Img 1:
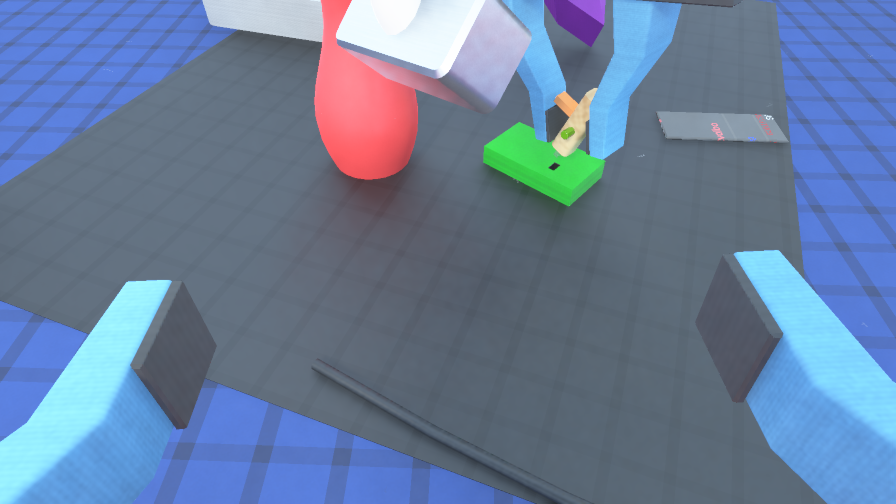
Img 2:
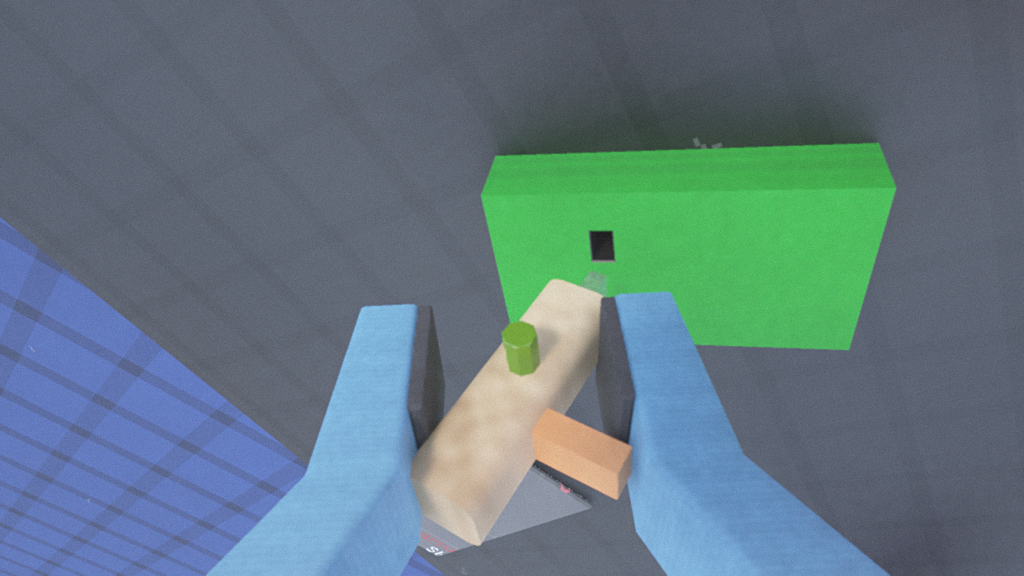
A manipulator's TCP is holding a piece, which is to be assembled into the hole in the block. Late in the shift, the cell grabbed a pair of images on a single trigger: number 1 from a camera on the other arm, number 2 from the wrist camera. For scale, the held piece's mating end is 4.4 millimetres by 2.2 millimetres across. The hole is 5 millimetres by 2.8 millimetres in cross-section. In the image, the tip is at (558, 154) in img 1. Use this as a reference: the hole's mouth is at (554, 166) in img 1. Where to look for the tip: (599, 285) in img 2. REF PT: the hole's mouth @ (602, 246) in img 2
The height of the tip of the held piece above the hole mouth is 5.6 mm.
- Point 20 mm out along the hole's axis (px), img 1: (561, 126)
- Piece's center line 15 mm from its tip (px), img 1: (574, 131)
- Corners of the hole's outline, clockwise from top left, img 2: (589, 231), (611, 231), (613, 261), (592, 261)
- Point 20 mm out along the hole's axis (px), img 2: (585, 366)
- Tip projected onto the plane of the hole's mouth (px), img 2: (603, 255)
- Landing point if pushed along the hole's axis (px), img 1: (556, 164)
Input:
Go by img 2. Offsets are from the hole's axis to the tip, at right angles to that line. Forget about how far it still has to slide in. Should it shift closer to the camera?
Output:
Yes
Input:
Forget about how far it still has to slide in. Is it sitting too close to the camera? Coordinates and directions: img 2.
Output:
No
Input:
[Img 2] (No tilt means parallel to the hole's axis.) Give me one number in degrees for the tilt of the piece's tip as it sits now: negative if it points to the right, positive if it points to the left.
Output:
-21°
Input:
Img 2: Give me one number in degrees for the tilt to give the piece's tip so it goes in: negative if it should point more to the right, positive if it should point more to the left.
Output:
+21°
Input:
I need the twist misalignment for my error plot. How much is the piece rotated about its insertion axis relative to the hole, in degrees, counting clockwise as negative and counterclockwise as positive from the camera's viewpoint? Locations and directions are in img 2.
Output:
-4°
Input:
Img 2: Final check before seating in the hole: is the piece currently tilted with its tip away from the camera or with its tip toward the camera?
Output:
It is tilted with its tip 4° toward the camera.
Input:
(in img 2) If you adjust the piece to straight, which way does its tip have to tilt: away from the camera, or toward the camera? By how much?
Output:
Away from the camera, 4 degrees
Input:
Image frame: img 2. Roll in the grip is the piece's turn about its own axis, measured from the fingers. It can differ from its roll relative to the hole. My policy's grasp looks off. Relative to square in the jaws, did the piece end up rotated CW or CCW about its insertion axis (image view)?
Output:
CCW
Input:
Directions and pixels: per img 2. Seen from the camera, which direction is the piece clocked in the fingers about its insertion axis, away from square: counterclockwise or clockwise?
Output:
counterclockwise
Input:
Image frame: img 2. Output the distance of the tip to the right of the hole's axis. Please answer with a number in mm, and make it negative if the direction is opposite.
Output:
0.3
